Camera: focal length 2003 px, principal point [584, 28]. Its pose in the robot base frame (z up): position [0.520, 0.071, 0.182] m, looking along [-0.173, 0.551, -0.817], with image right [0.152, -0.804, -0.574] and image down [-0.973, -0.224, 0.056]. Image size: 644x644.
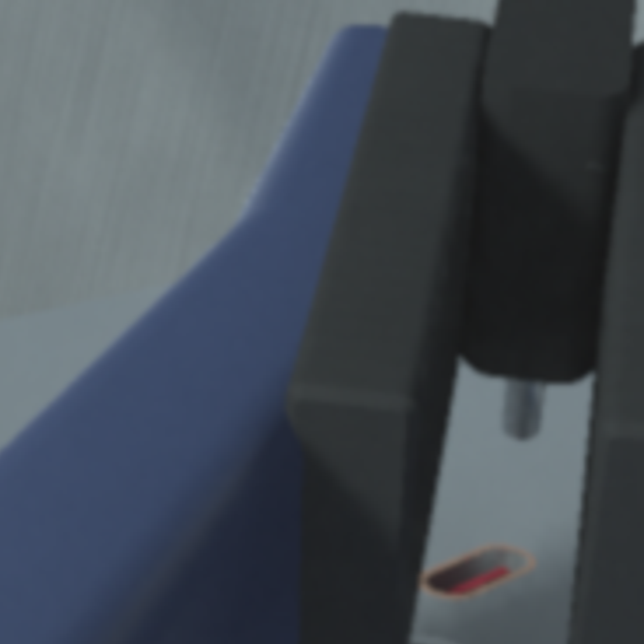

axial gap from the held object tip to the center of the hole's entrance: 11.6 mm

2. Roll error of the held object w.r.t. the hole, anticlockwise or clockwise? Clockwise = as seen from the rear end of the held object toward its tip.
anticlockwise

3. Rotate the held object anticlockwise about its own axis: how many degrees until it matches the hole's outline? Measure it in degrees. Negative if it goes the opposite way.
-34.4
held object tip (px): [525, 397]

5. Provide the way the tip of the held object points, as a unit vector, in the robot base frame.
[-0.92, 0.19, -0.35]

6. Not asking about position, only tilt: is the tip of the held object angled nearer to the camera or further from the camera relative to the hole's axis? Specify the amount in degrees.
23.1° further

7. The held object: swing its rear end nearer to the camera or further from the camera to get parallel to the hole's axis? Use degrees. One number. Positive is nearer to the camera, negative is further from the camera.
-23.1

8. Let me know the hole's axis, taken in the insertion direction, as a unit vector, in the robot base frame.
[-1.00, 0.00, 0.00]

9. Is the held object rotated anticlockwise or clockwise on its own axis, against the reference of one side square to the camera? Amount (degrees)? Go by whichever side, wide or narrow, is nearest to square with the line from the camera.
1.2° clockwise
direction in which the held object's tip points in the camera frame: [-0.09, 0.83, 0.55]

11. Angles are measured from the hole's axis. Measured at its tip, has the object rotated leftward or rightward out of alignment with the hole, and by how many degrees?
Rightward, 2.2°
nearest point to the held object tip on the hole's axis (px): [503, 404]

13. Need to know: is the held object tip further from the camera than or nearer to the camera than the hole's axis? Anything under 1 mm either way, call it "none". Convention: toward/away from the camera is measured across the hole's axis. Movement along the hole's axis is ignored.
further

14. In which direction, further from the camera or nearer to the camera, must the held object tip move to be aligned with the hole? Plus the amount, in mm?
1.7 mm nearer
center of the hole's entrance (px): [477, 571]

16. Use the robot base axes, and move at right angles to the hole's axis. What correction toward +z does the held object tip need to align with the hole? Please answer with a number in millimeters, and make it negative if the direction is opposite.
2.2
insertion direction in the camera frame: [-0.15, 0.97, 0.17]
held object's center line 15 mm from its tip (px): [543, 218]
